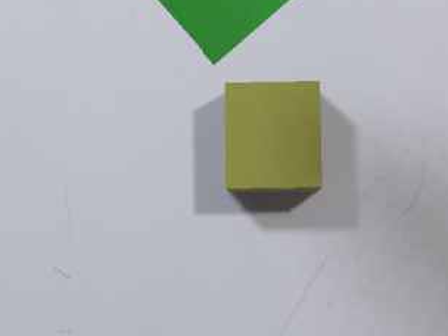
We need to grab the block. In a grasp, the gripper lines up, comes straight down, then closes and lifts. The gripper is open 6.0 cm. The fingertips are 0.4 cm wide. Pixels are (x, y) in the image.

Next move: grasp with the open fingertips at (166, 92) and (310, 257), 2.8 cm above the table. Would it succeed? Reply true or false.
false
